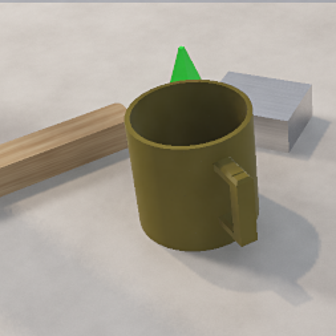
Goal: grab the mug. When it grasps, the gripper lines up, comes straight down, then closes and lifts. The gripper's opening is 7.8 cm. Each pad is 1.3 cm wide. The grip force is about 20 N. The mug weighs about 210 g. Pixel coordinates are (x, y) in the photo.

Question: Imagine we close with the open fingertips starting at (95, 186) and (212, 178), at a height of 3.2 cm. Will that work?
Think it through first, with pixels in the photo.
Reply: Way in: clear.
The fingers overlap it by 4.9 cm from their tips.
Width at the pads: 0.6 cm
Once gripped, the pads press on it about 10° from head-on.
Weight: about 210 g
Center of mass: (199, 176), 4.2 cm horizontally from the middle of where it's gripped
The pads can hold that.
Answer: Yes.
